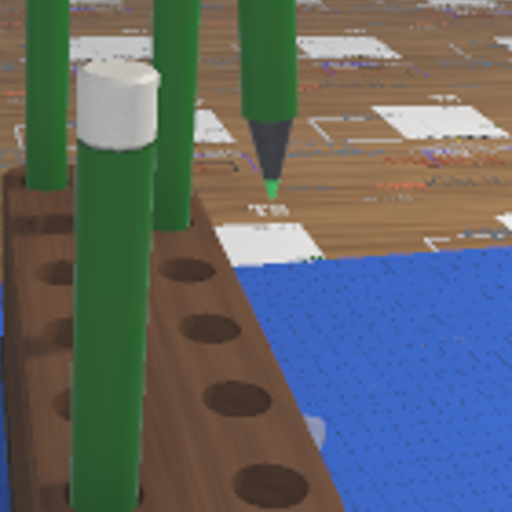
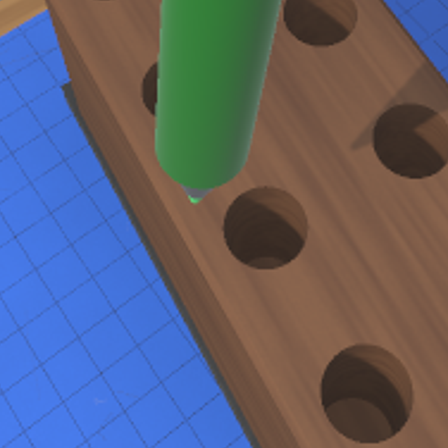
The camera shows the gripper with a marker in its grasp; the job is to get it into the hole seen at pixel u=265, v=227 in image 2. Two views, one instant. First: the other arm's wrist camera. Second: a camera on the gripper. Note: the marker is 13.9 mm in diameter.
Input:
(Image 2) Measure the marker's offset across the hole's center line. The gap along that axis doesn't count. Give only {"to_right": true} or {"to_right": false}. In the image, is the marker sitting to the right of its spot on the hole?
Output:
{"to_right": false}
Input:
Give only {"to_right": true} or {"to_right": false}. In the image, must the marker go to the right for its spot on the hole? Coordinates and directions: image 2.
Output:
{"to_right": true}
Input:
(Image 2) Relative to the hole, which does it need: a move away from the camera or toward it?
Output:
away
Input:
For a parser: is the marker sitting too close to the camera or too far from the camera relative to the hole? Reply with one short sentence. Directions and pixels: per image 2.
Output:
It is too close to the camera.
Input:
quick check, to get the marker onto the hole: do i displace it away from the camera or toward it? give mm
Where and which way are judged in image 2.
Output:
away from the camera, 7.1 mm
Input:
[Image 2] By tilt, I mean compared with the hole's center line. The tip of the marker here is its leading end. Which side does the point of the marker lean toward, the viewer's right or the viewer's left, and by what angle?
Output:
The viewer's left, 6°
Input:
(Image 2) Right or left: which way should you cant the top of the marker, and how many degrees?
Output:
Left, 6 degrees
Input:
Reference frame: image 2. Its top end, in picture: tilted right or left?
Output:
right
